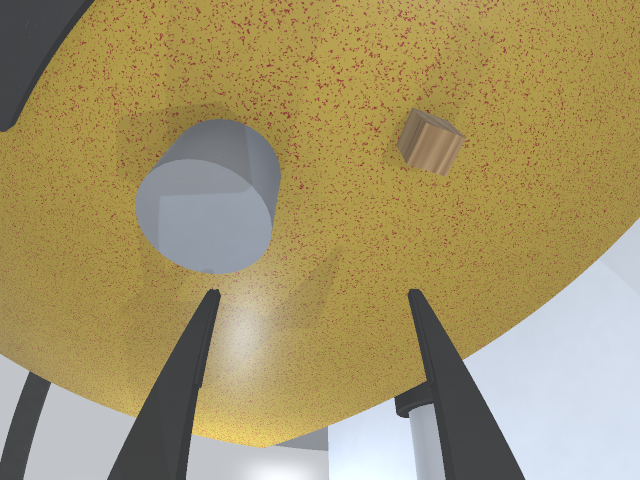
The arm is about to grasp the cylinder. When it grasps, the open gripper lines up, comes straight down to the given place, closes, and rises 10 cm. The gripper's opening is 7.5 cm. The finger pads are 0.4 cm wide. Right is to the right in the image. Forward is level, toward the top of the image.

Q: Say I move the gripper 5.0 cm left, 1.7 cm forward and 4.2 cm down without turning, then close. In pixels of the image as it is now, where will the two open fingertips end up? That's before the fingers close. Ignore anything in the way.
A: (140, 202) and (286, 198)

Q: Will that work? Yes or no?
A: Yes
